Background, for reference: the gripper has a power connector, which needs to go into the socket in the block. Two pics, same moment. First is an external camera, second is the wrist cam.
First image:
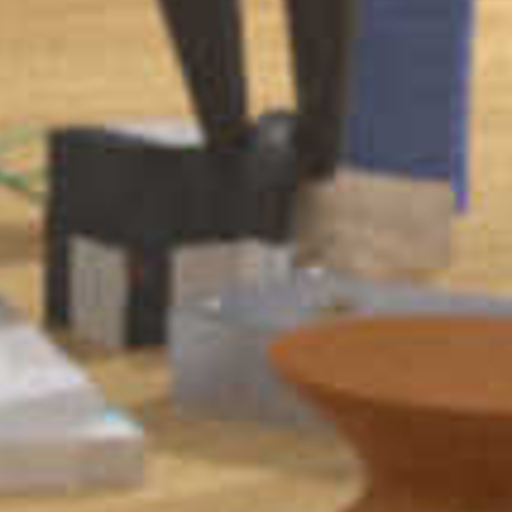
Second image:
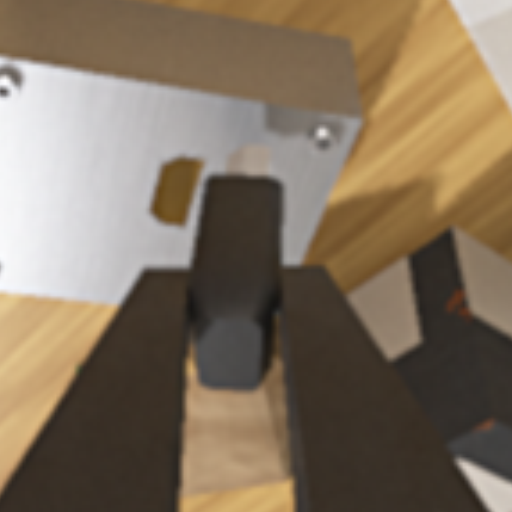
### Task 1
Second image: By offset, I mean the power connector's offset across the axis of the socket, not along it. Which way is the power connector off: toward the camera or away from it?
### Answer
Toward the camera, 11.0 mm.

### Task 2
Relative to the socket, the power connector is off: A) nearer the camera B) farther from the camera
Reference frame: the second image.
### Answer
A

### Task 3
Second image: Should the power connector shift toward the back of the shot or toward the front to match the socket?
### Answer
Toward the back

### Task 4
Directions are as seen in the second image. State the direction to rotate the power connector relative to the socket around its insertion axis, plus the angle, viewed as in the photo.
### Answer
clockwise, 14°

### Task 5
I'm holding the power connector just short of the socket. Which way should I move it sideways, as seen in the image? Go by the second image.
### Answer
Left.

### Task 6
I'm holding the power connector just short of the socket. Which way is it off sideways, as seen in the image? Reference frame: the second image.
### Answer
Right.

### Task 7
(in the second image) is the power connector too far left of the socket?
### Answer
no

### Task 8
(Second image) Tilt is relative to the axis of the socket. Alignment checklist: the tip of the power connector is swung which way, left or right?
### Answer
right
